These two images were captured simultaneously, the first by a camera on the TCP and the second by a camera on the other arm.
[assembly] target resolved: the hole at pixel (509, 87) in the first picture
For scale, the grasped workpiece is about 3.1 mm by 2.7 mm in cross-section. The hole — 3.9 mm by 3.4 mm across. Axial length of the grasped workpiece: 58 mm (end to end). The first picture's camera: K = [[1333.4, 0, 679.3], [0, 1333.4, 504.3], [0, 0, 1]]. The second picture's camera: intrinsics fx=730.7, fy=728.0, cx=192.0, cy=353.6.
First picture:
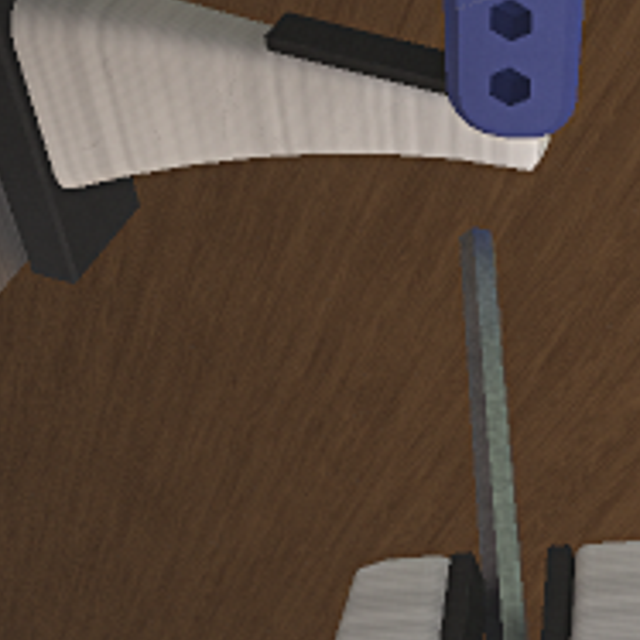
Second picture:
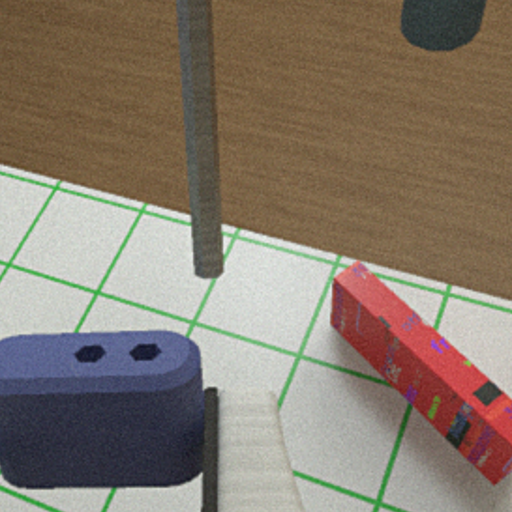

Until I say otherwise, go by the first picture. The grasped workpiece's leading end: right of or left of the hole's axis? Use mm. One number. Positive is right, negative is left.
-1.0

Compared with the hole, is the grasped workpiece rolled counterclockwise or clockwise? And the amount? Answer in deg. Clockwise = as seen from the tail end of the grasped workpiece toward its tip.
counterclockwise, 13°

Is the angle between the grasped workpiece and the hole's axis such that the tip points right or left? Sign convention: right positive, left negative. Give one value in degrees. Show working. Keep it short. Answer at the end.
Tip at (476, 239)
30 mm back along its center line: (498, 516)
If it were straight, that would be at (438, 515)
The difference has a component of 59.5 px right
At about 14.14 px/mm, that's 59.5 / 14.14 = 4.2 mm
Its tail end leans asin(4.2 / 30) = 8° that way, so its tip points left
=> -8

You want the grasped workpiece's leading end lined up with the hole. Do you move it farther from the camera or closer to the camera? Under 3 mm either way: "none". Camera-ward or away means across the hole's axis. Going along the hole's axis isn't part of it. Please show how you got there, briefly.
The first picture: tip at (476, 239), hole at (509, 87)
The second picture: tip at (209, 275), hole at (145, 352)
Let g be the gap along the axis, d the offset away from the first picture's camera, and s the offset to the right in the first picture
s ≈ -1.0 mm
In the first picture it looks 12.8 mm out along the axis: 0.57 g + 0.82 d + 0.01 s = 12.8
In the second picture it looks 6.9 mm out along the axis: 0.82 g - 0.16 d + 0.54 s = 6.9
Solving: g = 10.7 mm, d = 8.2 mm
=> closer

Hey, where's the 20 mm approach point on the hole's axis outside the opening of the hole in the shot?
(490, 240)

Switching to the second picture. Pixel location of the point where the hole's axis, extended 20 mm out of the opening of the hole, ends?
(122, 185)

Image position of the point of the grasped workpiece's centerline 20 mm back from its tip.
(197, 65)

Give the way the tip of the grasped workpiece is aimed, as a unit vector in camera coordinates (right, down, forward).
[0.06, 0.89, 0.46]

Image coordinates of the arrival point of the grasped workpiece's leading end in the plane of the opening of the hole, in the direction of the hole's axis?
(215, 359)

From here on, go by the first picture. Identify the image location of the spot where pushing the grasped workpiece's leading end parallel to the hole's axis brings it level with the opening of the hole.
(487, 161)

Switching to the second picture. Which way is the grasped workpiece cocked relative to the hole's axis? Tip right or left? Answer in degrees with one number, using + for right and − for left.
-1
